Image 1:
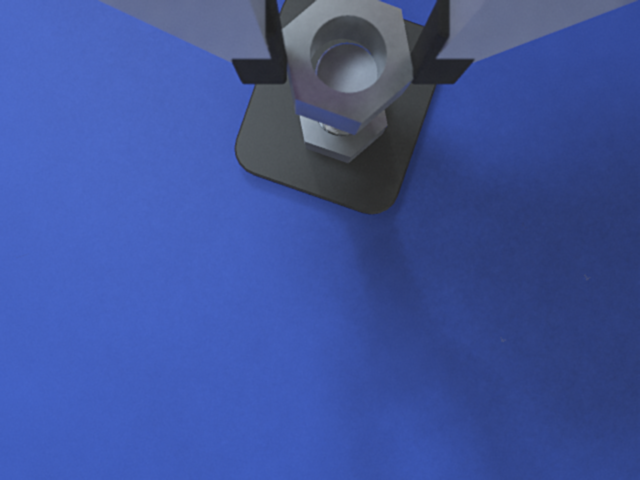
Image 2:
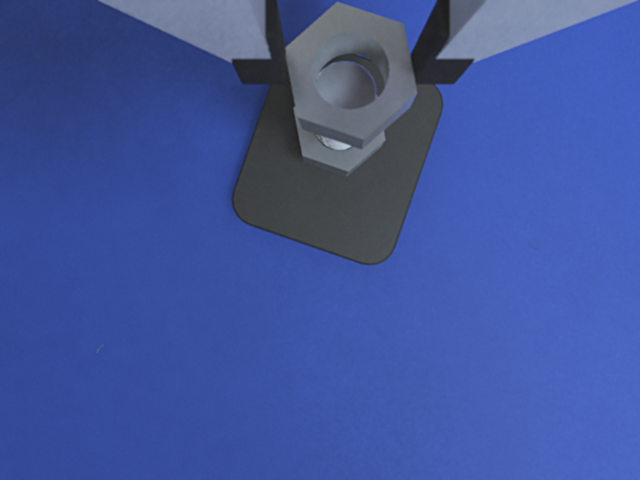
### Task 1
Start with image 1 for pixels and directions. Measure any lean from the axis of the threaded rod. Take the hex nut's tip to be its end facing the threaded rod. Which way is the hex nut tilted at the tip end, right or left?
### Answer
Left

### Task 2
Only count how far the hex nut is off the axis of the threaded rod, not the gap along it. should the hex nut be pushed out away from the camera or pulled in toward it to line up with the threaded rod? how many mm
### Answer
pushed out away from the camera, 0.6 mm

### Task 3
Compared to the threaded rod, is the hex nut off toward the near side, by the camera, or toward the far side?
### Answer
Toward the near side, 0.6 mm.

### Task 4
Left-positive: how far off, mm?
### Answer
1.1 mm

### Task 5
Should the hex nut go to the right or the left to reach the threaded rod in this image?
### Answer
The right
